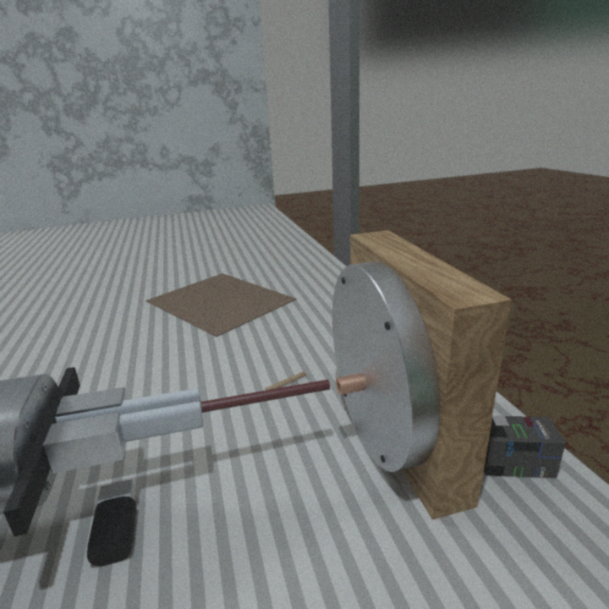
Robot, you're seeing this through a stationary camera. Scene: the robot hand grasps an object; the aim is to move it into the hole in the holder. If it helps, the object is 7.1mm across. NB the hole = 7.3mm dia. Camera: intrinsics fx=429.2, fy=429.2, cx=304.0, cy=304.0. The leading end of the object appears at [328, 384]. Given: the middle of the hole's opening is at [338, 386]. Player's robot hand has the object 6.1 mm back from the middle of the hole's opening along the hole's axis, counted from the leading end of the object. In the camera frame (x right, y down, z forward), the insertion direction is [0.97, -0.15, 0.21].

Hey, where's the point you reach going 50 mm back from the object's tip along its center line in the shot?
[253, 397]
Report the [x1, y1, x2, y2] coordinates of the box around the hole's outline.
[336, 381, 340, 391]
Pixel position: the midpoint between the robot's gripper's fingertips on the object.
[201, 407]
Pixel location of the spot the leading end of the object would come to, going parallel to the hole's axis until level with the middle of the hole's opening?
[337, 382]
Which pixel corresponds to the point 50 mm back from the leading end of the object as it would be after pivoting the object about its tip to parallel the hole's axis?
[253, 399]
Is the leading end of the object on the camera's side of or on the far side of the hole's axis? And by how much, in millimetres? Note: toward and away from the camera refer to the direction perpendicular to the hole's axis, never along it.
Can't tell exactly from this view: probably between 2.0 mm to the camera's side and 9.0 mm to the far side. I'd look again from closer, or from another side.
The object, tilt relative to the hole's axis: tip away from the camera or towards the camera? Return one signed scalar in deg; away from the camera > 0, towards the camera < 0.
1.3
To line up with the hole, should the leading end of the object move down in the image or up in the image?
Down
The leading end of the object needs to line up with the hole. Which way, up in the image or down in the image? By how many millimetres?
Down, 2.5 mm
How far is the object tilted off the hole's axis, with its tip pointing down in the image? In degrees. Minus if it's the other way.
0.9
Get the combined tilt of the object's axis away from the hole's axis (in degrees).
1.6°
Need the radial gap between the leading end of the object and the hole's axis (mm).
2.5 mm
